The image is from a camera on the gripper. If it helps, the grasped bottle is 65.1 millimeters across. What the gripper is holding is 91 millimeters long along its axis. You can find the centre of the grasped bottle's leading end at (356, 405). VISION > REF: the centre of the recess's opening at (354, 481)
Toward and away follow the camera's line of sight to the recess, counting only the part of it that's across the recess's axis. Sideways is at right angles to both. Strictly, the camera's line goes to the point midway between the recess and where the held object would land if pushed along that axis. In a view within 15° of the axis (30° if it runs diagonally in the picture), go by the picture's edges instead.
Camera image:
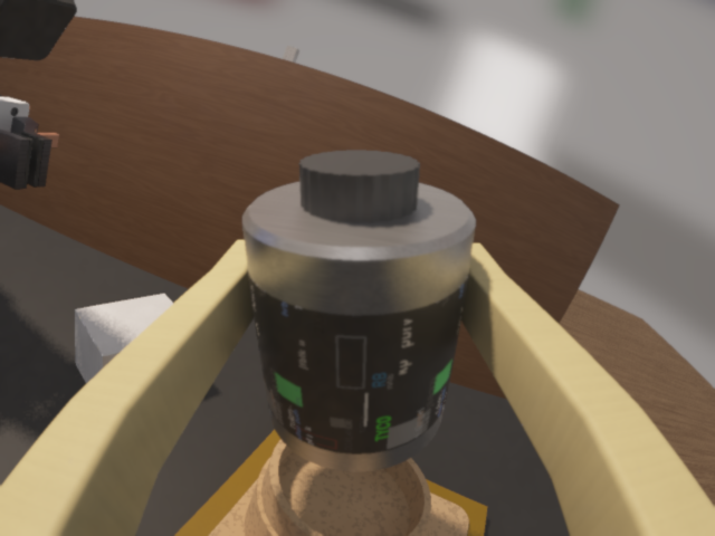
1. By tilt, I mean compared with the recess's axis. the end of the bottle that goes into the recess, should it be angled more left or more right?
left
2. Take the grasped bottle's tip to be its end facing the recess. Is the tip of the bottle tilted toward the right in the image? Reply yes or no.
yes
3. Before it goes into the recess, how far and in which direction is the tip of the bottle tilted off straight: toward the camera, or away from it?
12° away from the camera
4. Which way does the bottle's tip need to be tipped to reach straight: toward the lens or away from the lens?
Toward the lens, by 12°.
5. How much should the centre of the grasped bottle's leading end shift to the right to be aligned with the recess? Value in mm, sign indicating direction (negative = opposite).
14
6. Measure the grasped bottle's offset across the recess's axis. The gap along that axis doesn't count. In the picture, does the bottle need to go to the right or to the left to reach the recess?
It needs to go to the right.
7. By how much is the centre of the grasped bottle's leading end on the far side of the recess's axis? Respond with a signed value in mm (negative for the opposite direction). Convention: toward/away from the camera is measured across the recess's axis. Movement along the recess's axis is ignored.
2
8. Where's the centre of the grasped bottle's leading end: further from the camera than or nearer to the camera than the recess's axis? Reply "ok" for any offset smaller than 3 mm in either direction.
ok
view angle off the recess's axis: 43°
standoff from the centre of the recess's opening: 36 mm
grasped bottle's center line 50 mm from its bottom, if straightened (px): (409, 293)
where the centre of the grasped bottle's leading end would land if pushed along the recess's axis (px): (326, 462)
